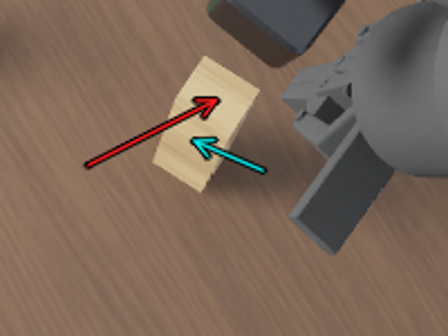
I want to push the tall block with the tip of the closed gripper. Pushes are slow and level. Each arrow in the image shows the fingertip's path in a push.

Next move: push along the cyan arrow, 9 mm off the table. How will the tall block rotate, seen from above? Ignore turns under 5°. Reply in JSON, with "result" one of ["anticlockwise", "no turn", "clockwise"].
{"result": "anticlockwise"}
